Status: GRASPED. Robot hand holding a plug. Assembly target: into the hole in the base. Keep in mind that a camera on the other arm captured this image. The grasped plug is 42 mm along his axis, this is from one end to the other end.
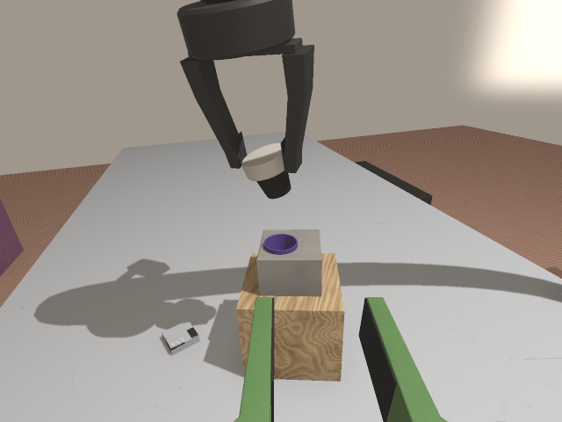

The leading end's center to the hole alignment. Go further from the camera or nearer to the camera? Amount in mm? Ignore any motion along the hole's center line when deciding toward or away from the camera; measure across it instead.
Nearer, 2 mm
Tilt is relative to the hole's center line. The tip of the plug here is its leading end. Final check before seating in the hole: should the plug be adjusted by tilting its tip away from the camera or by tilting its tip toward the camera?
It should be adjusted by tilting its tip 7° toward the camera.
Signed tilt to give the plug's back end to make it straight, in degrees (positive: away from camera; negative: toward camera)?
+7°
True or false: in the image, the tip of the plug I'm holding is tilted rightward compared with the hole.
True
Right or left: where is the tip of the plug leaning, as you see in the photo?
right
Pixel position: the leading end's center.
(278, 191)
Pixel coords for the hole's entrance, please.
(280, 241)
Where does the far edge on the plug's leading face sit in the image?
(278, 185)
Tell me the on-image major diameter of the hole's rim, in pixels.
31 px
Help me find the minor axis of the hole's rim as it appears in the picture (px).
16 px
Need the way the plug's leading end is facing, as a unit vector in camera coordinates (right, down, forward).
[0.35, 0.78, 0.51]
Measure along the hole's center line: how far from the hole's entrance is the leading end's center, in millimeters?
57 mm
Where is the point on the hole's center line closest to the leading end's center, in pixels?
(278, 192)
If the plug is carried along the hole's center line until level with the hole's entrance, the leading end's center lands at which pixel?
(281, 240)
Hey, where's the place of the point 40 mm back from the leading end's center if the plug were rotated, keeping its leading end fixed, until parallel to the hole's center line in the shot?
(276, 152)
